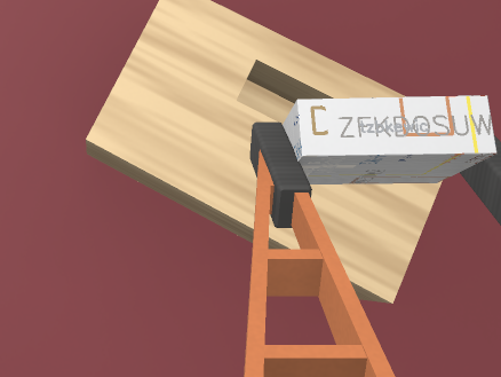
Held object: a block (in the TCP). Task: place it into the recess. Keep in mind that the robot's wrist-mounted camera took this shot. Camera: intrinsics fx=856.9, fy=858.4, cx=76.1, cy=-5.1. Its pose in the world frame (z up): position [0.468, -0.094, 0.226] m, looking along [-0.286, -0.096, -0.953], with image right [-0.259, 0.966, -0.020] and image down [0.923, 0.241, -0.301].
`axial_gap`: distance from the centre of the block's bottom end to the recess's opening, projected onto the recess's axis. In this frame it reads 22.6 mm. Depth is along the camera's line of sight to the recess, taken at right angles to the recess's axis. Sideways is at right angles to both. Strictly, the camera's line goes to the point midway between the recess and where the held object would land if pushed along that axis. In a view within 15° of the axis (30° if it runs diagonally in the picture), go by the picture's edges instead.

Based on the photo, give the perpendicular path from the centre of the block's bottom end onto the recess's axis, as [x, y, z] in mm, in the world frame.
[-12.2, -5.5, 0.0]

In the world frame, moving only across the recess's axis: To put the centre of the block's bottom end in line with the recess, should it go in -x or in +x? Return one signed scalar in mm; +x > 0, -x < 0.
-12.2

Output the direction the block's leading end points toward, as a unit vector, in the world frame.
[0.03, 0.10, -1.00]

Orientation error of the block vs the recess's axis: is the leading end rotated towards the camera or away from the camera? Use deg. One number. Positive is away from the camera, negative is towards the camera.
3.0

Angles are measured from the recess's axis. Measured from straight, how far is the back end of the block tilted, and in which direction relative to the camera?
3.0°, toward the camera

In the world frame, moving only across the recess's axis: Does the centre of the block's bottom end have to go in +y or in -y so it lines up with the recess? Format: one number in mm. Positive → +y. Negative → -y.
-5.5

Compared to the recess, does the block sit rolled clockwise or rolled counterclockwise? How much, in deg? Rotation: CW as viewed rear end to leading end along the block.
Counterclockwise, 28.2 degrees

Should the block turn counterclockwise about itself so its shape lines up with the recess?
No

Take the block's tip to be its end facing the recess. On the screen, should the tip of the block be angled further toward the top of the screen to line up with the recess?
Yes

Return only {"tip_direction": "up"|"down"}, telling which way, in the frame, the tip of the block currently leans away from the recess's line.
{"tip_direction": "down"}
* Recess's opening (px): (309, 111)
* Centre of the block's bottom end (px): (354, 159)
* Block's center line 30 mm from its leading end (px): (391, 128)
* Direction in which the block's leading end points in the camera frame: [0.11, 0.35, 0.93]
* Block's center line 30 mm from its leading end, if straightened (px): (409, 137)
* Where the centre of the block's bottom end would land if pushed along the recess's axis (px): (324, 172)
